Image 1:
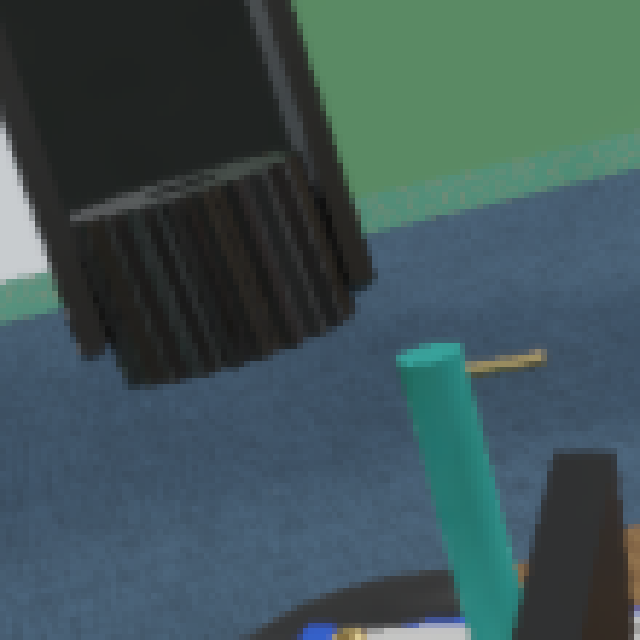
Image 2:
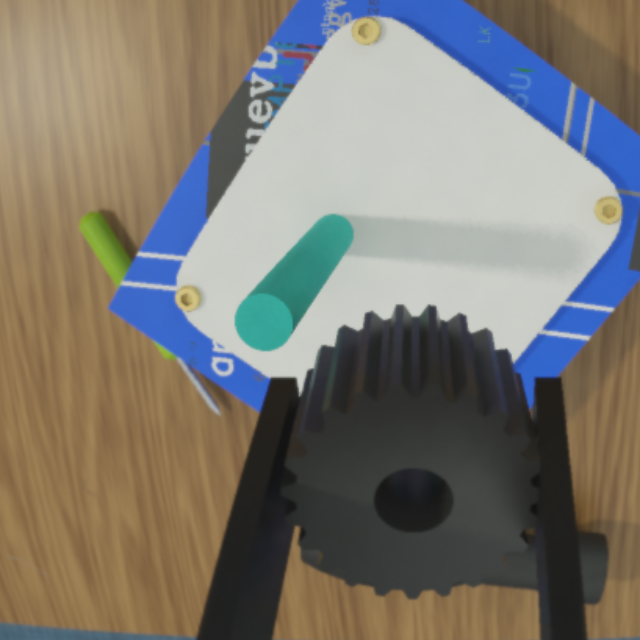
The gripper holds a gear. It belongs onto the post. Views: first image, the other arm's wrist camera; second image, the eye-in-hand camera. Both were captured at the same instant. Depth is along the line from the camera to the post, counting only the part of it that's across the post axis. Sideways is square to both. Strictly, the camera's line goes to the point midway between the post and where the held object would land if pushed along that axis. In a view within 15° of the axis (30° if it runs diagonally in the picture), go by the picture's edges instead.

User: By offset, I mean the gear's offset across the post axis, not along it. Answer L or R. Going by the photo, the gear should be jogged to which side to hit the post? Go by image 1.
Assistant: R
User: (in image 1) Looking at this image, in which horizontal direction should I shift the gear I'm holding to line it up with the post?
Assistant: To the right.
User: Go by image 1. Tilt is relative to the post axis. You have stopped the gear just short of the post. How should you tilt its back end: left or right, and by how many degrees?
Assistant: Right, 5°
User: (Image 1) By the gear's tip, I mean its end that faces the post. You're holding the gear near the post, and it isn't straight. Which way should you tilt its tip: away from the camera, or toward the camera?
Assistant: away
